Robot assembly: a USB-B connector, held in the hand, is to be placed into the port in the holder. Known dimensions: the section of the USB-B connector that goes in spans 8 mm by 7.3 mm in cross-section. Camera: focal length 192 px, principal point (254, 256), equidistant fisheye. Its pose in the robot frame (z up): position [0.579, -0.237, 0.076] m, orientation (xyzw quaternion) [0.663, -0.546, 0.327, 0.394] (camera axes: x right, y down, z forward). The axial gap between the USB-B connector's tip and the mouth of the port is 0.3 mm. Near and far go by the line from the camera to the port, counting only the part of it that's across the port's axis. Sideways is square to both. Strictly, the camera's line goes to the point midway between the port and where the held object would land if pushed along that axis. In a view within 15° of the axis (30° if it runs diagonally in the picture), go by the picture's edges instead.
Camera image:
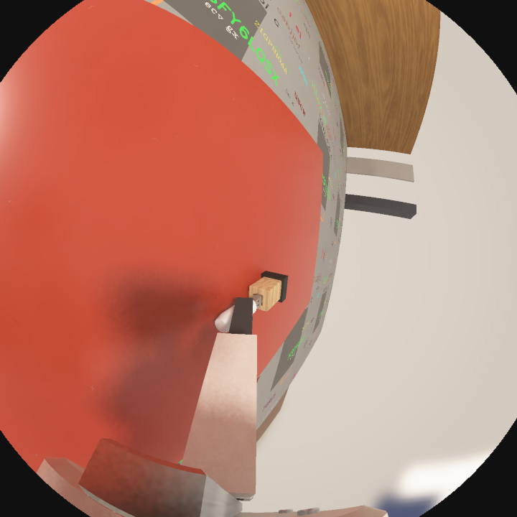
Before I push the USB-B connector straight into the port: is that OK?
Yes. It's lined up and straight, so slide it straight in.
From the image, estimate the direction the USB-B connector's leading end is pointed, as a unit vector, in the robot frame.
[0.30, -0.95, 0.03]
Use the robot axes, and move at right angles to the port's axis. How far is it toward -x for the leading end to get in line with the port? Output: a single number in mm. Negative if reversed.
-0.1
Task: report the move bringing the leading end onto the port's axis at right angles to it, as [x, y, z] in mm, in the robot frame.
[0.1, 0.0, 0.0]
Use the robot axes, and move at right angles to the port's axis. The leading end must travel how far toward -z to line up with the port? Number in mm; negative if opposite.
0.0
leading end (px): (257, 299)
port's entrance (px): (258, 299)
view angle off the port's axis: 38.8°
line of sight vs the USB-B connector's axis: 39.7°
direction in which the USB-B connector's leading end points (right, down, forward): [0.53, -0.20, 0.83]
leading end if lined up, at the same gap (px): (257, 299)
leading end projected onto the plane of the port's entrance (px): (258, 299)
